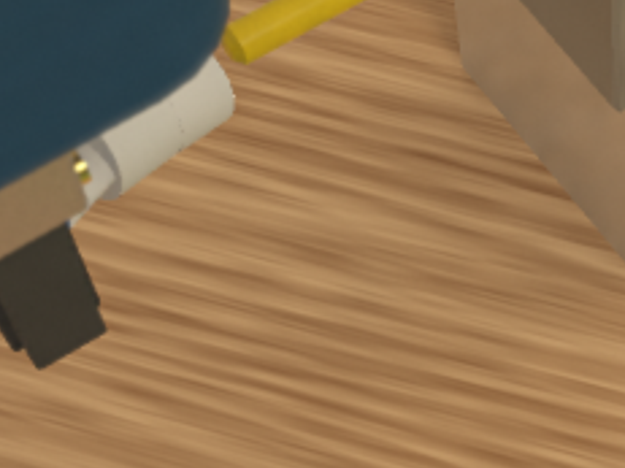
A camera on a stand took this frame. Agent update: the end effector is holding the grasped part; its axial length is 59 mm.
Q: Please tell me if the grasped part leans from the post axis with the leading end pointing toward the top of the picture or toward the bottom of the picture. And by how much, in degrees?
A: up, 4°
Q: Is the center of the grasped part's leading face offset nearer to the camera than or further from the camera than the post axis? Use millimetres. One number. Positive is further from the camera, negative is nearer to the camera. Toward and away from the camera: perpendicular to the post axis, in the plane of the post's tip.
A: -2.2
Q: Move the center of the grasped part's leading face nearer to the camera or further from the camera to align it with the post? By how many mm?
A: further, 2.2 mm
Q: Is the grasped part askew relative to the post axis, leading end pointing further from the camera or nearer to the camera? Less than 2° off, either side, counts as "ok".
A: further
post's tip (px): [227, 50]
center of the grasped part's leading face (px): [201, 78]
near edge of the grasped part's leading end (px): [222, 66]
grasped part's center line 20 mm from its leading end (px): [105, 142]
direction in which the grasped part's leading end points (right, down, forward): [0.63, -0.56, 0.54]
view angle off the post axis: 79°
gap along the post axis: 6.2 mm
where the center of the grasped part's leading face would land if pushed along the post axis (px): [235, 60]
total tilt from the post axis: 21°
